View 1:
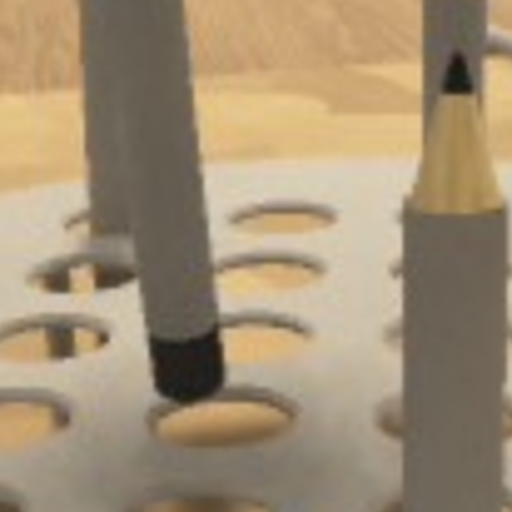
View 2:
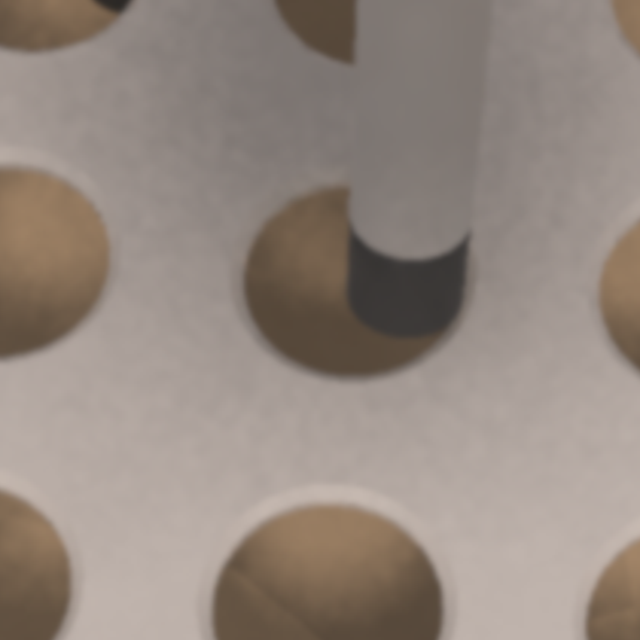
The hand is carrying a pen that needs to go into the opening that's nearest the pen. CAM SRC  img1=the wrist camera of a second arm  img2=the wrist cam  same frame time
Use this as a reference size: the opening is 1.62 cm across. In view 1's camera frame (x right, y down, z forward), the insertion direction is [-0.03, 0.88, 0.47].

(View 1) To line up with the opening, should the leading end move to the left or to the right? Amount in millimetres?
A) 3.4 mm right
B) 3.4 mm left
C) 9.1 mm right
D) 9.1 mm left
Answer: A
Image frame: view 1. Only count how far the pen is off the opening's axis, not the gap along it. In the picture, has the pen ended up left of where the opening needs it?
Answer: Yes
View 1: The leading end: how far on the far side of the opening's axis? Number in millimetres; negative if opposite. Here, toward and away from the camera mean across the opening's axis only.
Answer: 4.0
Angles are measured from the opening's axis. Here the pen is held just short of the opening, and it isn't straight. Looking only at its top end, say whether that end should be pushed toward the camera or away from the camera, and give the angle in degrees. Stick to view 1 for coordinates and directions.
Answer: Away from the camera, 12°
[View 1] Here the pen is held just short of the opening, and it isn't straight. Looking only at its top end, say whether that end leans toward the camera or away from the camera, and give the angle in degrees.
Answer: Toward the camera, 12°
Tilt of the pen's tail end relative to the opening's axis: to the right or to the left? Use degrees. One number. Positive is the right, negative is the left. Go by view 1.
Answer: -4
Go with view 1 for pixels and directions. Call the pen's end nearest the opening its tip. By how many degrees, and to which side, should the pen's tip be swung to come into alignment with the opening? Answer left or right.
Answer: 4 degrees, left
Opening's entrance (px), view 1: (222, 415)
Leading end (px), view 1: (191, 387)
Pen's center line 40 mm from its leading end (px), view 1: (150, 69)
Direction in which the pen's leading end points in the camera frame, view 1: [0.00, 0.75, 0.66]
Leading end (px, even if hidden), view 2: (404, 302)
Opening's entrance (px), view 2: (353, 271)
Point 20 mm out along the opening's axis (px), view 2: (345, 118)
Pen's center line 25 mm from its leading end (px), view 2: (423, 36)
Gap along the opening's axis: 2.0 mm
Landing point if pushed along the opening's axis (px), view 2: (404, 316)
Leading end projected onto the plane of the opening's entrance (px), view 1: (192, 403)
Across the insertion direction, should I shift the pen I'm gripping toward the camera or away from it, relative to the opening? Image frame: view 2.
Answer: I should shift it away from the camera.
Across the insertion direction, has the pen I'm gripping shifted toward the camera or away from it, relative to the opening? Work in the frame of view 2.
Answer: It has shifted toward the camera.
